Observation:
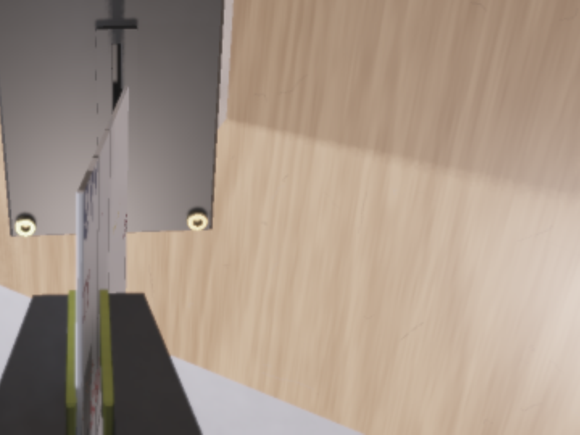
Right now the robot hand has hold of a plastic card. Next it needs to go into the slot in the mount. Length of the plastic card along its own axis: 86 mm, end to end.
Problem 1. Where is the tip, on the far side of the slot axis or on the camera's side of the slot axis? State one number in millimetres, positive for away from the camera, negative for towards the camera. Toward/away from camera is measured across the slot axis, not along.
-1
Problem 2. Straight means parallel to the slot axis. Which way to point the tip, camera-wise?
Toward the camera.
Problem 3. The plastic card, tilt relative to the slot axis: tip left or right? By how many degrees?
6 deg right
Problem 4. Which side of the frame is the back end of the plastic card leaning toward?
Left
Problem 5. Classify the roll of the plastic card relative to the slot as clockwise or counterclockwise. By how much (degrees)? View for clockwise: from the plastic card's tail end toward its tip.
1 deg clockwise
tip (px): (125, 190)
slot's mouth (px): (117, 131)
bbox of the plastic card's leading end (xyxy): [122, 91, 128, 287]
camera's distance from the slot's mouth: 20.4 cm
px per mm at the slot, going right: 3.4
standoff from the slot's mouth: 32 mm
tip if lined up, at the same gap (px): (123, 193)
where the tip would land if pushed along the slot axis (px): (119, 129)
